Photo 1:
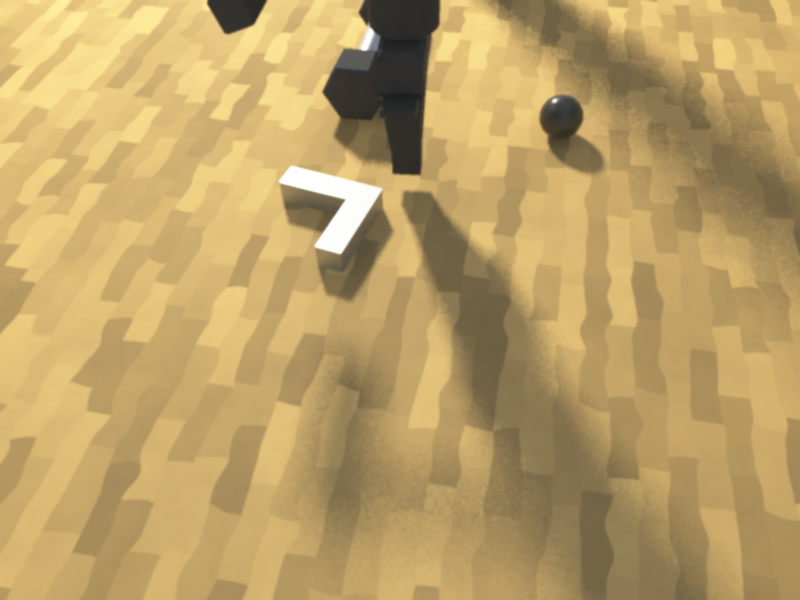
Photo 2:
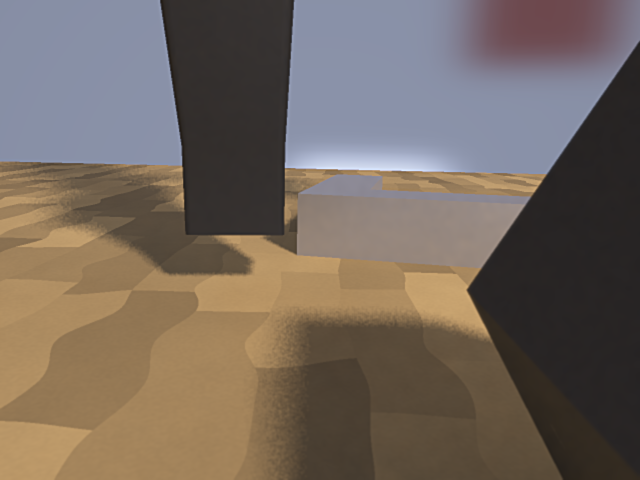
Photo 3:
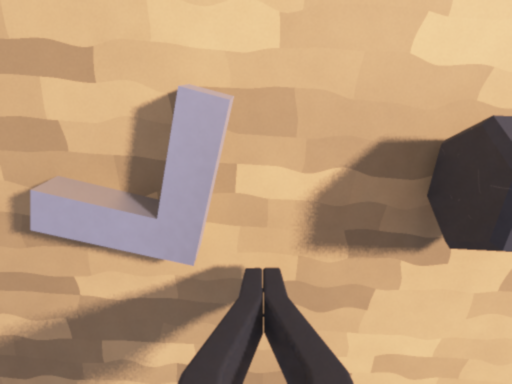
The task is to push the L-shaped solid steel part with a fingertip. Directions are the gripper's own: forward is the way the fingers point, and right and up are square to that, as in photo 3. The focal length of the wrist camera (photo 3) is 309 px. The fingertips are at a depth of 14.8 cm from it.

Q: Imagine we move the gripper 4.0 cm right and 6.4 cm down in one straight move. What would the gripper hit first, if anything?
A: Nothing

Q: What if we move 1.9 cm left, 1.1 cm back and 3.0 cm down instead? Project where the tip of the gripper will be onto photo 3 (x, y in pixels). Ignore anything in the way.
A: [224, 352]
